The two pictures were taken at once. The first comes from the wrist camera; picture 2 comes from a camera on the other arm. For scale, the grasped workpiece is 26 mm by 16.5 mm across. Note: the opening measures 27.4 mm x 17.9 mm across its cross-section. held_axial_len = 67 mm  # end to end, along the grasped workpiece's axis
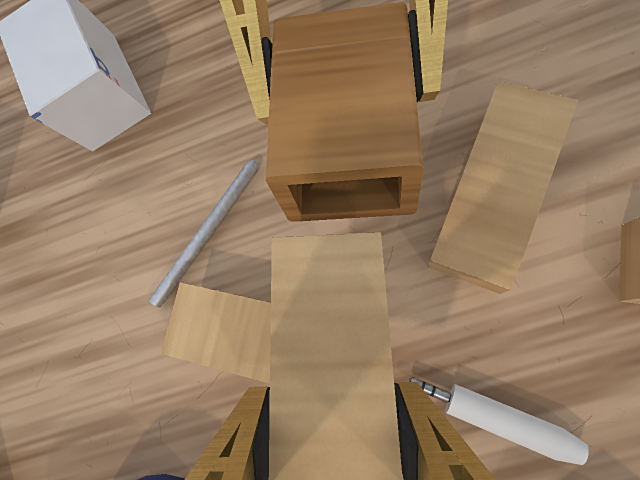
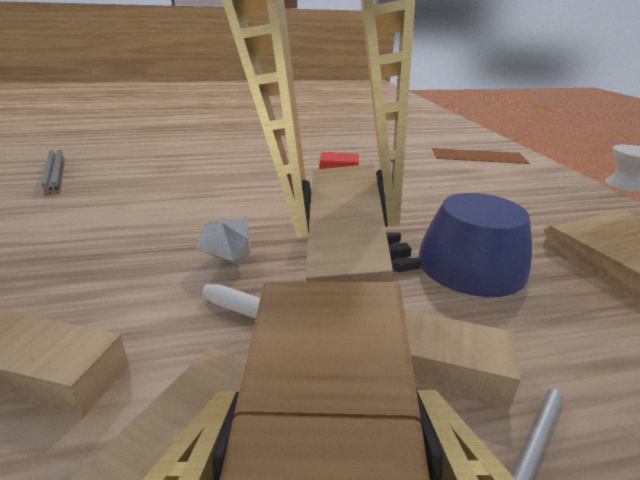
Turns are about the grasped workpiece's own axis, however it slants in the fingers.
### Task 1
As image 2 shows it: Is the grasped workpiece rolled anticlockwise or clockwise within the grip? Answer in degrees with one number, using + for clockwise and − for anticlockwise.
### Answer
1.9
